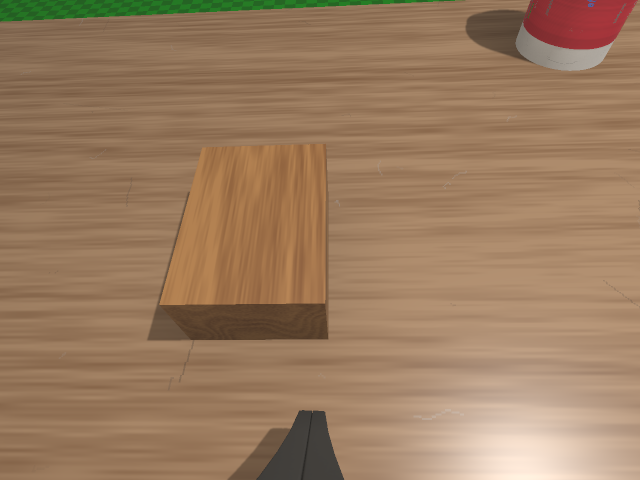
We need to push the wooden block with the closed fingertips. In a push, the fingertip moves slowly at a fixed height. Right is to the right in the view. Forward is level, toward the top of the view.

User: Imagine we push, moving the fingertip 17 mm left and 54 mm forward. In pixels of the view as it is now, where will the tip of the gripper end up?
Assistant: (271, 272)

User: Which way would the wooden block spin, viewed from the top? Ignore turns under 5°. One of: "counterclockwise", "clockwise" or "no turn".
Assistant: no turn

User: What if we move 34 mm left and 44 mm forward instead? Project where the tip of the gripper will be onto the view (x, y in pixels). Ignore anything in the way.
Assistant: (227, 294)

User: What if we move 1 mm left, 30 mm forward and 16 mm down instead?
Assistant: (312, 344)

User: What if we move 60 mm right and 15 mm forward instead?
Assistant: (488, 366)

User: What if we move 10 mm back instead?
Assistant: (312, 450)

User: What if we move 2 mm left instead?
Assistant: (306, 417)
